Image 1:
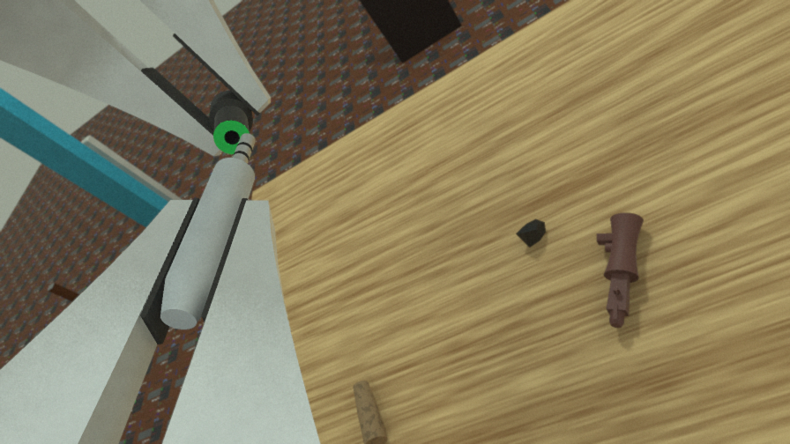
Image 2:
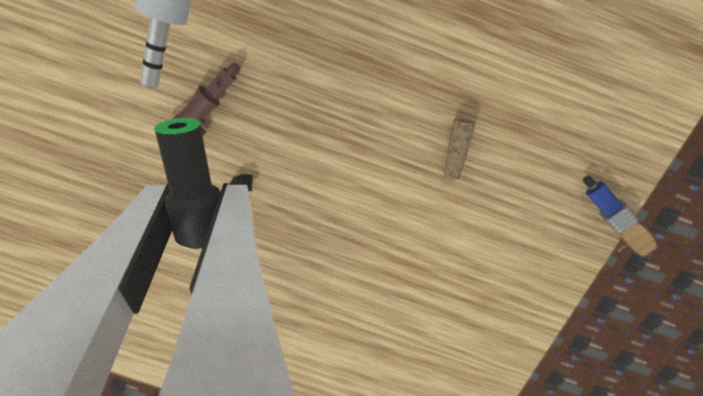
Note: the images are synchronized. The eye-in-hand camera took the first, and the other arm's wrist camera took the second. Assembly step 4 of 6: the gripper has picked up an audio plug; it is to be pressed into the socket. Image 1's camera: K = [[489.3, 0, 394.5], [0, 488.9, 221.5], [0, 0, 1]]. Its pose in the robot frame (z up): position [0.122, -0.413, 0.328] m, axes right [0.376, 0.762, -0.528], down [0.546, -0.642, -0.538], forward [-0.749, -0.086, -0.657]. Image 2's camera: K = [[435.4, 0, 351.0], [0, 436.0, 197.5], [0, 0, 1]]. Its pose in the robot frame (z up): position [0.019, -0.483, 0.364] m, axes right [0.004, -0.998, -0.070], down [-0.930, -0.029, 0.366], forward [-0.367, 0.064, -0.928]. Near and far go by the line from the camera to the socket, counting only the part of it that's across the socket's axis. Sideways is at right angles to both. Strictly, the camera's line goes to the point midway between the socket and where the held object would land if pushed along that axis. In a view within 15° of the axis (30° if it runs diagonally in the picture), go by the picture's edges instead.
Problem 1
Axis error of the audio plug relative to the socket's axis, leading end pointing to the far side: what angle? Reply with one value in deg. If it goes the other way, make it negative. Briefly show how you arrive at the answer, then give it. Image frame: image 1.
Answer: Leading end at (248, 138)
50 mm back along its center line: (184, 305)
If it were straight, that would be at (260, 237)
The difference has a component of 72.6 px to the far side
At about 5.17 px/mm, that's 72.6 / 5.17 = 14.0 mm
Its rear end leans asin(14.0 / 50) = 16° that way, so its leading end points to the near side
=> -16
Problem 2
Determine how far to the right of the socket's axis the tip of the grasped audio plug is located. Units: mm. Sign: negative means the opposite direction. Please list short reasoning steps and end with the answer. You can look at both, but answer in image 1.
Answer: Leading end at (248, 138), socket at (231, 137)
Gap along the axis ≈ 7.9 mm
Pushed straight in, it lands at (247, 128)
Its miss has a component of 16.0 px right
Scale that way ≈ 4.08 px/mm
Offset = 16.0 / 4.08 = 3.9 mm
=> 3.9
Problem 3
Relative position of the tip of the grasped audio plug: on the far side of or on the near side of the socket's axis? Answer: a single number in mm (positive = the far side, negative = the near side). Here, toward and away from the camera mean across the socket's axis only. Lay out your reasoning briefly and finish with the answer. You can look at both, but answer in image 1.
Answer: Image 1: leading end at (248, 138), socket at (231, 137)
Image 2: leading end at (148, 85), socket at (177, 125)
Let g be the gap along the axis, d the offset away from image 1's camera, and s the offset to the right in image 1
s ≈ 3.9 mm
In image 1 it looks 0.1 mm out along the axis: 0.31 g + 0.95 d - 0.05 s = 0.1
In image 2 it looks 8.4 mm out along the axis: 0.94 g + 0.12 d + 0.31 s = 8.4
Solving: g = 7.9 mm, d = -2.3 mm
=> -2.3
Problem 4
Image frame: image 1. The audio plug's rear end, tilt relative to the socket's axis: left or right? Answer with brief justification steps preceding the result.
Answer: Leading end at (248, 138)
50 mm back along its center line: (184, 305)
If it were straight, that would be at (260, 237)
The difference has a component of 85.3 px left
At about 6.51 px/mm, that's 85.3 / 6.51 = 13.1 mm
Its rear end leans asin(13.1 / 50) = 15° that way, so its leading end points right
=> left
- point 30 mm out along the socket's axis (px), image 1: (233, 183)
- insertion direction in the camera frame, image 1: [-0.29, -0.46, 0.84]
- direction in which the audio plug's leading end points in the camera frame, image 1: [0.00, -0.69, 0.72]
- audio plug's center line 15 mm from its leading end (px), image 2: (162, 9)
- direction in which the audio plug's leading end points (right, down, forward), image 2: [-0.38, 0.80, 0.46]
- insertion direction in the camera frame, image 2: [0.01, 0.86, 0.50]
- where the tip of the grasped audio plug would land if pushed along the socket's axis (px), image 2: (158, 123)
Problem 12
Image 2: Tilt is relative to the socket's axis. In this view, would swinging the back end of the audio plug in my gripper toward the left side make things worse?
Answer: No
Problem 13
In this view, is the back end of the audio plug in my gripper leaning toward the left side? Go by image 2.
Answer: No
